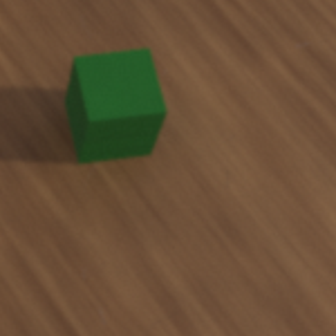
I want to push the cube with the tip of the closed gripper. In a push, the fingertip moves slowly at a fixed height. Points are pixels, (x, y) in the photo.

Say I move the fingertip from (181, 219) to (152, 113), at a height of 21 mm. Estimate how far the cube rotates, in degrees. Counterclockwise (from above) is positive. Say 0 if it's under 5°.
25
